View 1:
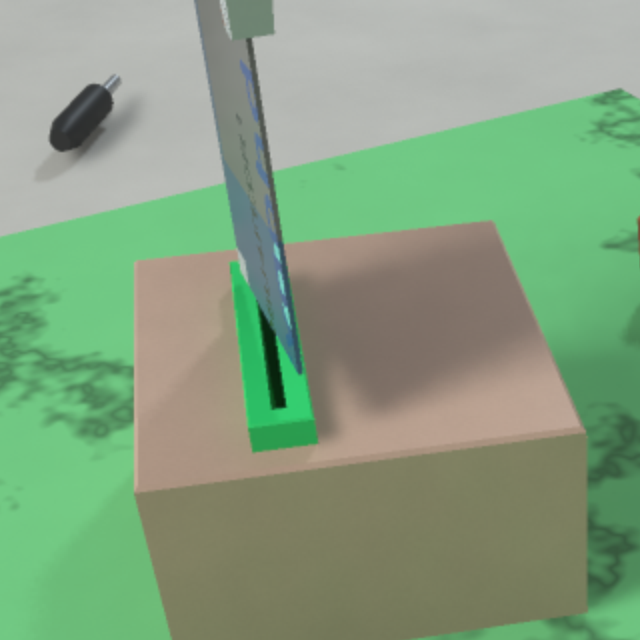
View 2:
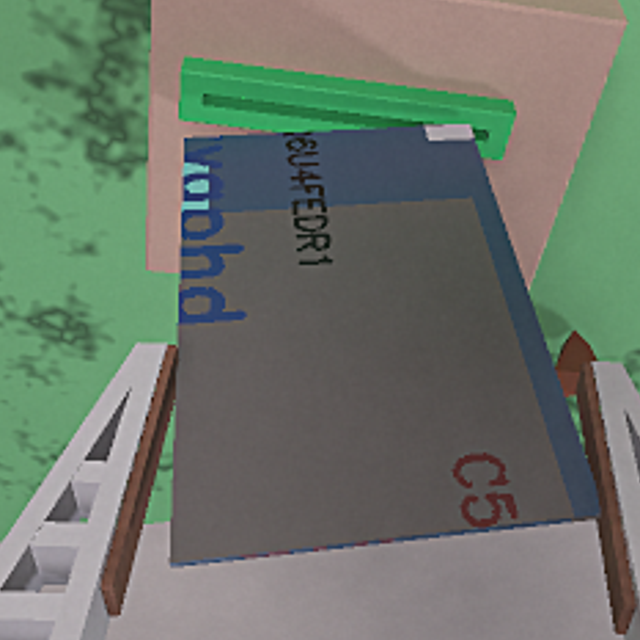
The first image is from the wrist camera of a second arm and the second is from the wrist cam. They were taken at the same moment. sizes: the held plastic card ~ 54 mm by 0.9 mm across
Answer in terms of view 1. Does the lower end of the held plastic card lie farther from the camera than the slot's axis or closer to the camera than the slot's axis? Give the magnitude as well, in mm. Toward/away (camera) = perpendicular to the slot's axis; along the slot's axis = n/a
Closer, 3.5 mm
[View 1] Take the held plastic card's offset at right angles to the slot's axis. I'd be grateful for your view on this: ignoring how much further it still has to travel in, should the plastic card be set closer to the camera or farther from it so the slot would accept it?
farther
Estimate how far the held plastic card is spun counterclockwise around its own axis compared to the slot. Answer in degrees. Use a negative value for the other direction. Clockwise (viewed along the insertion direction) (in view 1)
8
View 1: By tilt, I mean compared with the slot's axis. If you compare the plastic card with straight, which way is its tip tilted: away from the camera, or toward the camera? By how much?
Toward the camera, 6 degrees
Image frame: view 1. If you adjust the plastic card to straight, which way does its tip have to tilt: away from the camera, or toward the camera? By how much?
Away from the camera, 6 degrees
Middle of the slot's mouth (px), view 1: (268, 332)
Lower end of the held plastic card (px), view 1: (269, 319)
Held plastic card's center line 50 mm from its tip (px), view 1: (220, 18)
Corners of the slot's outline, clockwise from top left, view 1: (251, 267), (265, 265), (286, 407), (271, 409)
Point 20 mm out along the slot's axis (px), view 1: (250, 227)
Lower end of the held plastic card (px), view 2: (330, 131)
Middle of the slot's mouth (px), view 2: (348, 118)
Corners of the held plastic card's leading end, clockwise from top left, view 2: (192, 136), (462, 123), (462, 127), (192, 140)
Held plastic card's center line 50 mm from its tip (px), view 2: (360, 325)
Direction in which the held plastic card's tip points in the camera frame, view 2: [-0.15, -0.64, 0.75]
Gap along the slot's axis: 4.2 mm
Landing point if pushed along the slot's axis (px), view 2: (330, 119)
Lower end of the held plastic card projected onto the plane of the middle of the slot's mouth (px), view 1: (273, 341)
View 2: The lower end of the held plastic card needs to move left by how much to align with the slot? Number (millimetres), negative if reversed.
-3.6
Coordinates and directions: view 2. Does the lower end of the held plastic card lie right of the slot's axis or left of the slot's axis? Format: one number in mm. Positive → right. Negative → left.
-3.6
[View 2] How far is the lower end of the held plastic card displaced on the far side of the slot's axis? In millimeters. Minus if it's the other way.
0.2
